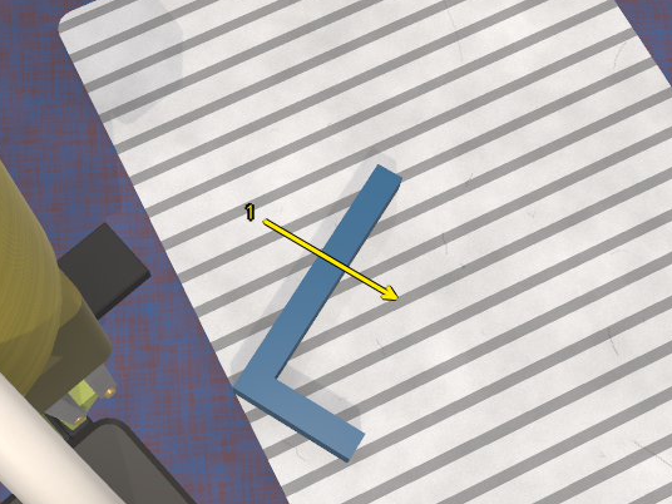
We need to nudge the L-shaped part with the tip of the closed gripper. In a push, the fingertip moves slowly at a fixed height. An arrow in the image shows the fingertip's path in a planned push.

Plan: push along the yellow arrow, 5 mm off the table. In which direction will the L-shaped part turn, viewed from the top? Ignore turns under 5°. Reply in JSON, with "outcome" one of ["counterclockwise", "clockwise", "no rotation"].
{"outcome": "clockwise"}
